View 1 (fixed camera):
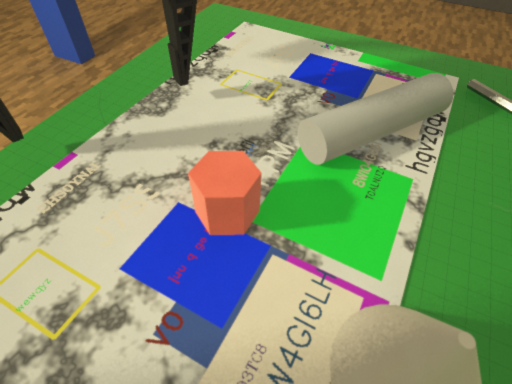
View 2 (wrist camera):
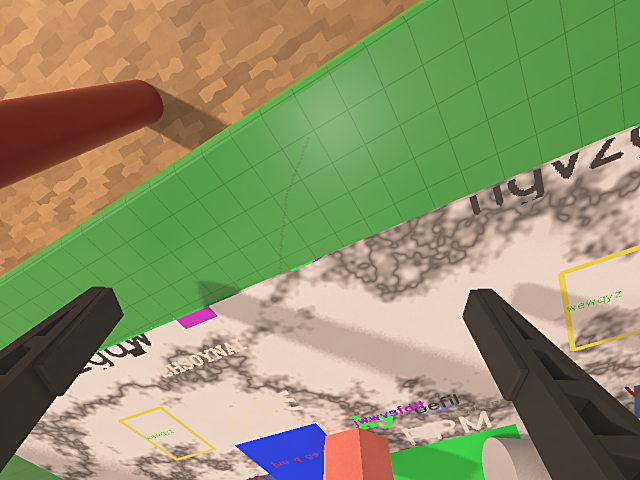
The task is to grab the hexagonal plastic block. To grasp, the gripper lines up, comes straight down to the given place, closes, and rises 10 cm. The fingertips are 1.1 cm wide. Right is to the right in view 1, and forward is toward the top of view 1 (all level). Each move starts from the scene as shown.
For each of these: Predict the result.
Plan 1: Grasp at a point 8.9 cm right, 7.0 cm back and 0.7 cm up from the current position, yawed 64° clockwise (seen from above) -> It's held firmly, and lifts cleanly.
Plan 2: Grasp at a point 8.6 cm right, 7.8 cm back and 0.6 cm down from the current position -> It's held firmly, and lifts cleanly.
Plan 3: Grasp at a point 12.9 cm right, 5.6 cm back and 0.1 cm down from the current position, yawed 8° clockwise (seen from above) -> A finger hits the hexagonal plastic block on the way in.
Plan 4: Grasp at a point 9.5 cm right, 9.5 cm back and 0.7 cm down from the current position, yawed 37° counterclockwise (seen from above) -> A finger catches its edge, and pushes it aside.
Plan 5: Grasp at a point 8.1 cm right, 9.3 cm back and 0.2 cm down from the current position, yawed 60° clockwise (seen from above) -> A finger catches its edge, and pushes it aside.
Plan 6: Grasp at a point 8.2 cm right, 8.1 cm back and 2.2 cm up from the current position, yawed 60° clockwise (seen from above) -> The fingers miss it, and close on air.
